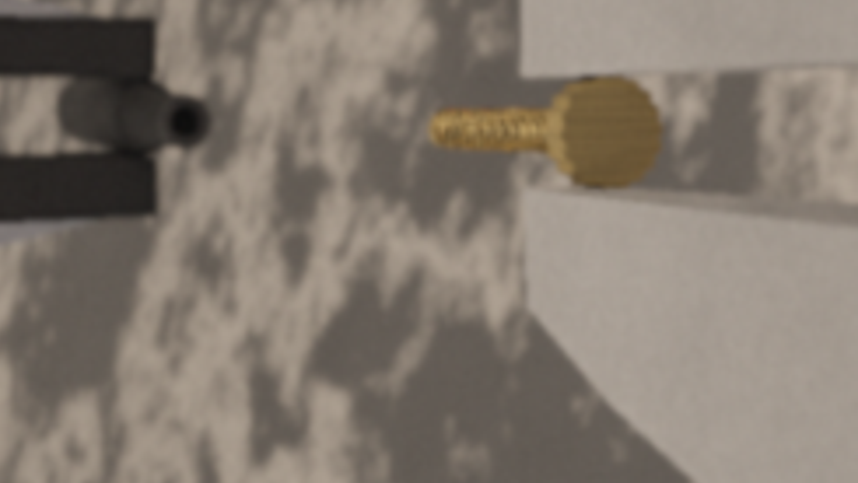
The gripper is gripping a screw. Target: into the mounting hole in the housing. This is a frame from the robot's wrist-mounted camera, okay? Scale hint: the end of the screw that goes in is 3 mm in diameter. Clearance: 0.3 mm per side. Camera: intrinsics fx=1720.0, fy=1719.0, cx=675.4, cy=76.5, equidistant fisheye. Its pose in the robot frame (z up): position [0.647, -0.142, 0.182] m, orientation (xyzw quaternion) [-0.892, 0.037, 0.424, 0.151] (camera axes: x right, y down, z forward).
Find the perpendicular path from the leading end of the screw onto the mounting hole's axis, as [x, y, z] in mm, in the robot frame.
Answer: [-0.4, -1.7, -0.2]

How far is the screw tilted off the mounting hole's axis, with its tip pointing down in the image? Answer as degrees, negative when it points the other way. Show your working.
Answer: Tip at (446, 128)
20 mm back along its center line: (572, 131)
If it were straight, that would be at (578, 139)
The difference has a component of 7.5 px up in the image
At about 15.77 px/mm, that's 7.5 / 15.77 = 0.5 mm
Its tail end leans asin(0.5 / 20) = 1° that way, so its tip points down in the image
Answer: 1

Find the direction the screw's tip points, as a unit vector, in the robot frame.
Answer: [-0.97, 0.21, -0.12]

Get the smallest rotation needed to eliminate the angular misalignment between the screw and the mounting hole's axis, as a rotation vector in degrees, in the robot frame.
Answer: [0, 2, -1]

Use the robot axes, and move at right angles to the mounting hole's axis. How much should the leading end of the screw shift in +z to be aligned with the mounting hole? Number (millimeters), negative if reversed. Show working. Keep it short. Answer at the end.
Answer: Move down in the image ≈ 1.8 mm, along [-0.22, -0.97, -0.13]
Move away from the camera ≈ 0.0 mm, along [0.12, 0.11, -0.99]
z: 1.8 × -0.13 + 0.0 × -0.99 = -0.2 mm
Answer: -0.2
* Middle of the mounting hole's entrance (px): (185, 121)
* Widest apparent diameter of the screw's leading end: 39 px
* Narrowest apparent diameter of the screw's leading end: 35 px
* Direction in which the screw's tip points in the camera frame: [-0.52, 0.02, 0.86]
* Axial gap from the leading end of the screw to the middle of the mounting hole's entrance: 68.1 mm
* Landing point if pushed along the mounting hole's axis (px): (187, 105)
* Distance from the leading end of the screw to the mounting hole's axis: 1.8 mm
